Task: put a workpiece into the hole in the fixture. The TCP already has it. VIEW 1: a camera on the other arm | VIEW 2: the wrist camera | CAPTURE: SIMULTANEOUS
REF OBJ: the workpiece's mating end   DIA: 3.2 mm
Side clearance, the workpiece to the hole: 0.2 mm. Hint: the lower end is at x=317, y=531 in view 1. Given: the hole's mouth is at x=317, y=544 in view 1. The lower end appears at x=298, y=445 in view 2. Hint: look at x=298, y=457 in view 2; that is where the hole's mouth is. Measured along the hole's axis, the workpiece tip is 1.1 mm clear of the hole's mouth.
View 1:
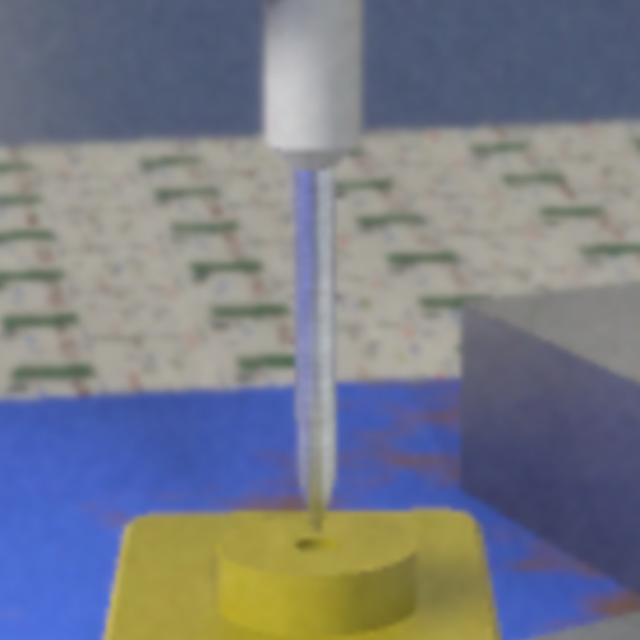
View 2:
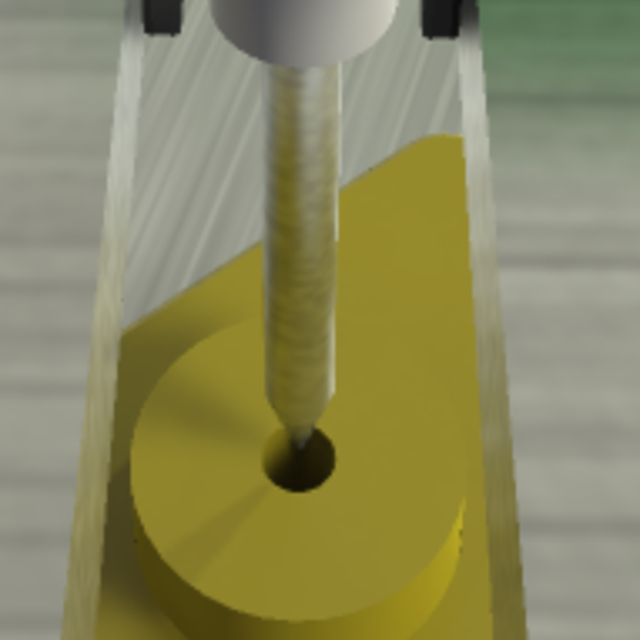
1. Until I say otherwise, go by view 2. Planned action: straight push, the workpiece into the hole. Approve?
Yes. It's lined up and straight, so push it straight in.
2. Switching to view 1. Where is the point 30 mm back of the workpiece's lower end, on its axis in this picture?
x=313, y=149
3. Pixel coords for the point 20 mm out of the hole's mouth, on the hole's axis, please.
x=315, y=294
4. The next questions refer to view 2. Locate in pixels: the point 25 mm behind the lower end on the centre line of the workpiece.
x=301, y=91
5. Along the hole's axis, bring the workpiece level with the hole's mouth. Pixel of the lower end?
x=298, y=458
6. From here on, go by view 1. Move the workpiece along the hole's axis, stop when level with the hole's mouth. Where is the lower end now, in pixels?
x=317, y=544
